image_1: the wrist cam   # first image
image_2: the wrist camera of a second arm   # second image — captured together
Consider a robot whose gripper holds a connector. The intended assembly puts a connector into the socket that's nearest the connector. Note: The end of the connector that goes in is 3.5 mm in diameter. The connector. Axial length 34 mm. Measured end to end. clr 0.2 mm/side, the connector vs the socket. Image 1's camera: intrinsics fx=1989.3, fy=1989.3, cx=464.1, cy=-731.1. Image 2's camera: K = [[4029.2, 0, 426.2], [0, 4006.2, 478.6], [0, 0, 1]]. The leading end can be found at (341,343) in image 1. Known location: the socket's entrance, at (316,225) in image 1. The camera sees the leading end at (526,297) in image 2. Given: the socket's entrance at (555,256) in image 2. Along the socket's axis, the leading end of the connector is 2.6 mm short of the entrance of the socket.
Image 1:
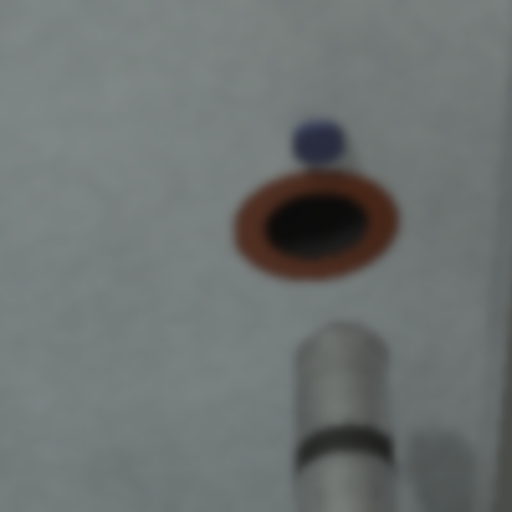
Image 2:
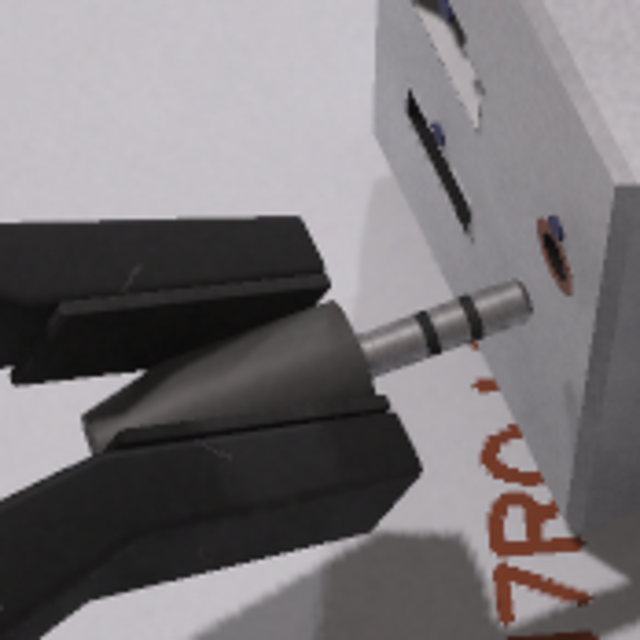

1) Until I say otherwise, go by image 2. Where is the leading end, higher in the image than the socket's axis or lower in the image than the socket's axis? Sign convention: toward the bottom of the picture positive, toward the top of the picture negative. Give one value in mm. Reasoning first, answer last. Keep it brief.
Leading end at (526,297), socket at (555,256)
Gap along the axis ≈ 2.6 mm
Pushed straight in, it lands at (557,285)
Its miss has a component of 27.9 px toward the bottom of the picture
Scale that way ≈ 13.32 px/mm
Offset = 27.9 / 13.32 = 2.1 mm
Final answer: 2.1
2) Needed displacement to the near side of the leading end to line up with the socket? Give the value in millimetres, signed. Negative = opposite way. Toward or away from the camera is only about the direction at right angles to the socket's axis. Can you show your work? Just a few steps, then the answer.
Image 2: leading end at (526,297), socket at (555,256)
Image 1: leading end at (341,343), socket at (316,225)
Let g be the gap along the axis, d the offset away from image 2's camera, and s the offset downward in image 2
s ≈ 2.1 mm
In image 2 it looks 3.1 mm out along the axis: 0.97 g + 0.23 d = 3.1
In image 1 it looks 0.7 mm across the axis (right is positive): -0.44 d + 0.9 s = 0.7
Solving: g = 2.6 mm, d = 2.7 mm
Final answer: 2.7
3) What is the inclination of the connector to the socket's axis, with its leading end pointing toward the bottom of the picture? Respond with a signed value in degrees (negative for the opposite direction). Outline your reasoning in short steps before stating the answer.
Leading end at (526,297)
20 mm back along its center line: (279,387)
If it were straight, that would be at (280,391)
The difference has a component of 3.7 px toward the top of the picture
At about 13.44 px/mm, that's 3.7 / 13.44 = 0.3 mm
Its tail end leans asin(0.3 / 20) = 1° that way, so its leading end points toward the bottom of the picture
Final answer: 1
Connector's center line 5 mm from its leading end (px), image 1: (345,477)
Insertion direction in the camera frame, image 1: [-0.10, -0.46, 0.88]
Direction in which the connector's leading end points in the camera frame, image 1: [-0.09, -0.46, 0.88]
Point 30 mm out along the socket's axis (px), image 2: (181,398)
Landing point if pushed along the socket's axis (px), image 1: (338,280)
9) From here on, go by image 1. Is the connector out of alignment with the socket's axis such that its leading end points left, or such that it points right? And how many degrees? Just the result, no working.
Right, 1°
